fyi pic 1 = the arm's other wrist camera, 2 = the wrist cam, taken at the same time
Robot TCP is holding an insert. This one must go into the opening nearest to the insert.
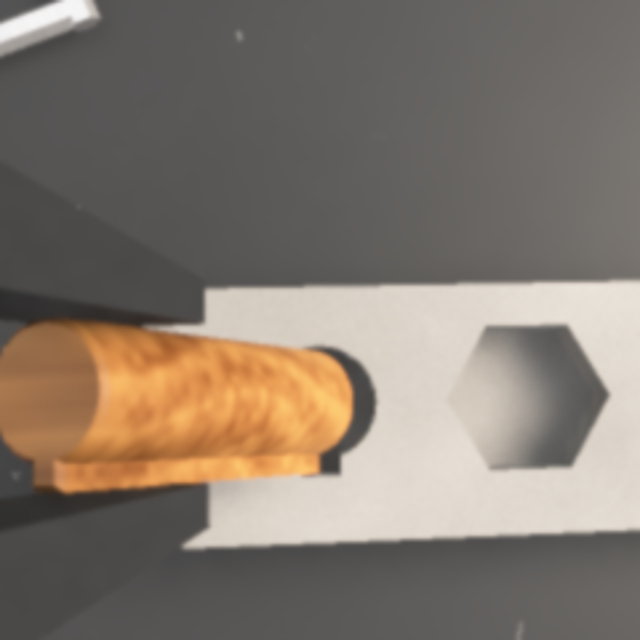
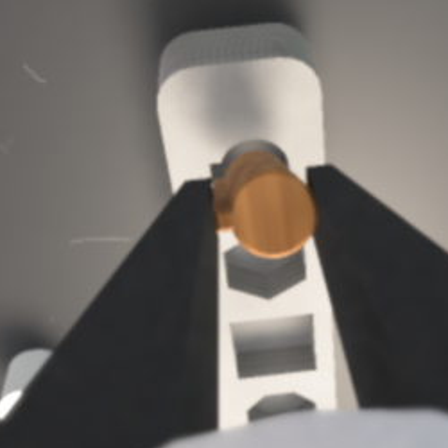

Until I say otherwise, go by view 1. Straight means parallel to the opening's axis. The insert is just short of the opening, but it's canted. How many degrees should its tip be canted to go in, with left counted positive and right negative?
+28°
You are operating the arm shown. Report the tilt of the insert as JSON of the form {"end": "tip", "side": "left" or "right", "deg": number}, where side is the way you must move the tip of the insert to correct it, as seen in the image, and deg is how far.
{"end": "tip", "side": "left", "deg": 28}
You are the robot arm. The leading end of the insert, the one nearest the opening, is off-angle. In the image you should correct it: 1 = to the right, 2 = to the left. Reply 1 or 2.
2
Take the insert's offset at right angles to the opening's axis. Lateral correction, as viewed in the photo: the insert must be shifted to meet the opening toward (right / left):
Right
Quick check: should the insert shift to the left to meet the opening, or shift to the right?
It should shift to the right.
